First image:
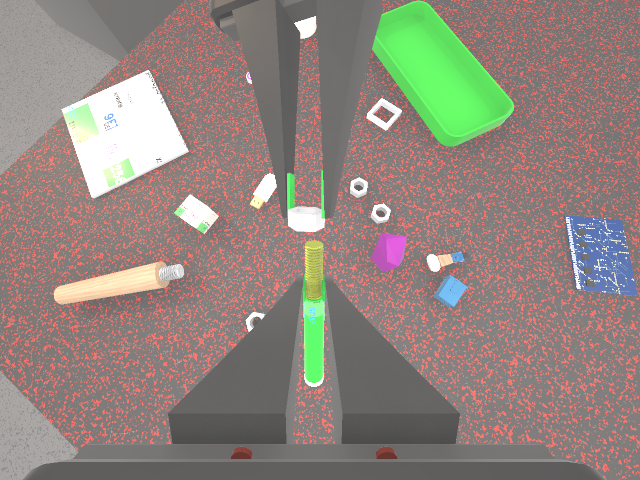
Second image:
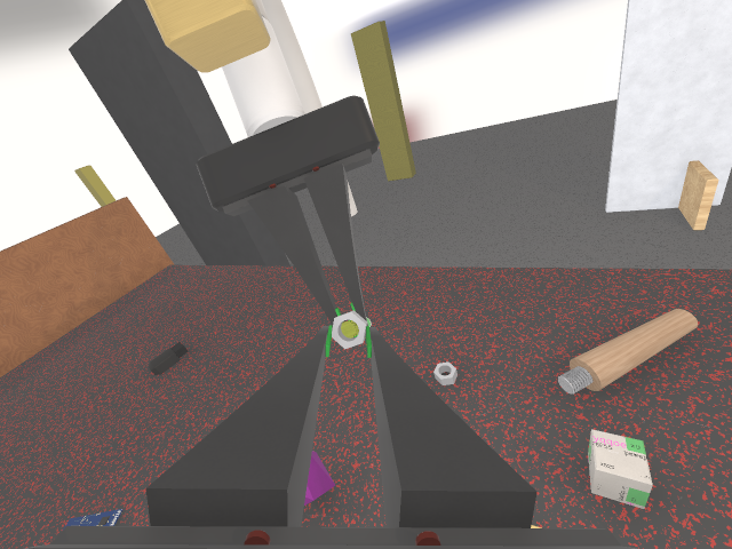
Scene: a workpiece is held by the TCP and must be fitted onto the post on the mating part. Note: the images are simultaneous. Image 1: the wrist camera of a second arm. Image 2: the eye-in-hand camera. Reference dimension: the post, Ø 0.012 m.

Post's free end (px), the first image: (314, 244)
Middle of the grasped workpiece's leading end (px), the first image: (306, 226)
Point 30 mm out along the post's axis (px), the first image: (314, 197)
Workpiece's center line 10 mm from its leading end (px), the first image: (306, 210)
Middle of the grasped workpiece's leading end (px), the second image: (350, 328)
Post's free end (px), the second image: (347, 330)
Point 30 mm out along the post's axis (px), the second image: (339, 333)
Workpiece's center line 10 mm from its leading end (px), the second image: (348, 330)
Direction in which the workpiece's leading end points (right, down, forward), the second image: [0.12, 0.05, 0.99]
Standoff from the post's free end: 1.18 cm
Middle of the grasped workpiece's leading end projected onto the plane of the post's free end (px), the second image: (353, 327)
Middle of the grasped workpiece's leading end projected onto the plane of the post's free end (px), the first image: (306, 244)

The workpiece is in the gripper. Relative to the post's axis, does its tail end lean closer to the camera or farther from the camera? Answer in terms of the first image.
Farther

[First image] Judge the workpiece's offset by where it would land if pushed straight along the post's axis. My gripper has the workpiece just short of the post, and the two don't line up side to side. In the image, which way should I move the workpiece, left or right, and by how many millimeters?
Right, 4.8 mm

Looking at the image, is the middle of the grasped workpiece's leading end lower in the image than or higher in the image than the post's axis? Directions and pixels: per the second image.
Higher

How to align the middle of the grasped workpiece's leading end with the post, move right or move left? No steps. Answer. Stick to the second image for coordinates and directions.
Left

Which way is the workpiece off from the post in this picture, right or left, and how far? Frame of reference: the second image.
Right, 4.3 mm
